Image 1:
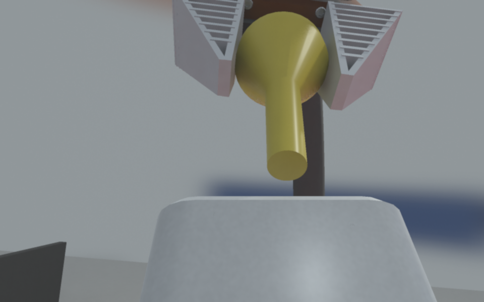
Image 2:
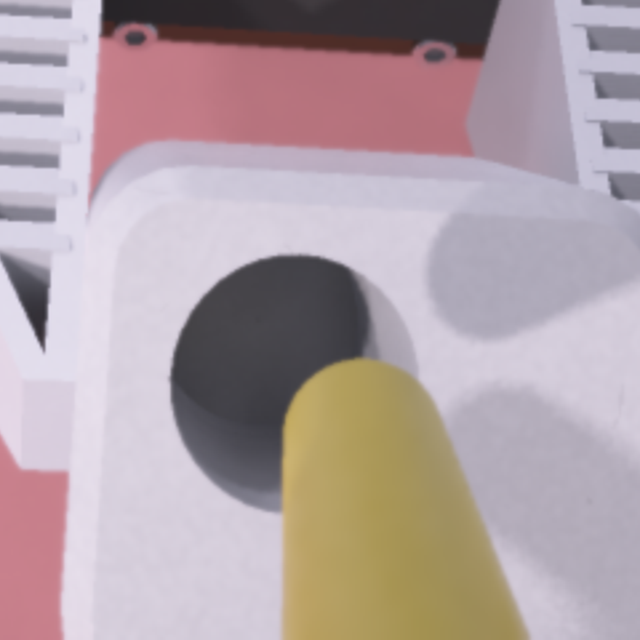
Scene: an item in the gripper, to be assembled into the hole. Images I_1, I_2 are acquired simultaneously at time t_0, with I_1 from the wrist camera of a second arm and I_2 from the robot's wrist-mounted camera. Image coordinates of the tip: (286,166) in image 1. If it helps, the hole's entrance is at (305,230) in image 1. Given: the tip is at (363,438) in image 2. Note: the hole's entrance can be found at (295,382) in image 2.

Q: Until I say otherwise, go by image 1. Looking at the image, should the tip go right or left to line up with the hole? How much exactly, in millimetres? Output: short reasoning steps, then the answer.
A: Tip at (286,166), hole at (305,230)
Gap along the axis ≈ 16.3 mm
Pushed straight in, it lands at (295,229)
Its miss has a component of 9.9 px left
Scale that way ≈ 5.14 px/mm
Offset = 9.9 / 5.14 = 1.9 mm
Final answer: 1.9 mm right
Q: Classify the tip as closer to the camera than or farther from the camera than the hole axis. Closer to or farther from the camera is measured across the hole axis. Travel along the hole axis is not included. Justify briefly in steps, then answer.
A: Image 1: tip at (286,166), hole at (305,230)
Image 2: tip at (363,438), hole at (295,382)
Let g be the gap along the axis, d the offset away from image 1's camera, and s the offset to the right in image 1
s ≈ -1.9 mm
In image 1 it looks 14.8 mm out along the axis: 0.89 g - 0.46 d - 0.01 s = 14.8
In image 2 it looks 4.6 mm out along the axis: 0.23 g + 0.67 d - 0.71 s = 4.6
Solving: g = 16.2 mm, d = -0.7 mm
Final answer: Closer
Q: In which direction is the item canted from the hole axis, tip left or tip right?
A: Left
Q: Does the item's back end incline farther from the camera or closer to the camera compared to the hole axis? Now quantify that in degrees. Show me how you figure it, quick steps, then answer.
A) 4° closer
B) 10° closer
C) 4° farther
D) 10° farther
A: Tip at (286,166)
50 mm back along its center line: (281,77)
If it were straight, that would be at (272,55)
The difference has a component of 22.3 px farther from the camera
At about 2.44 px/mm, that's 22.3 / 2.44 = 9.1 mm
Its back end leans asin(9.1 / 50) = 10° that way, so its tip points closer to the camera
Final answer: D
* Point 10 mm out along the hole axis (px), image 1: (298,188)
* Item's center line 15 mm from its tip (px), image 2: (387,564)
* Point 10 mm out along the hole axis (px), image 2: (314,416)
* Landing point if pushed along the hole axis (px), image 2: (324,381)
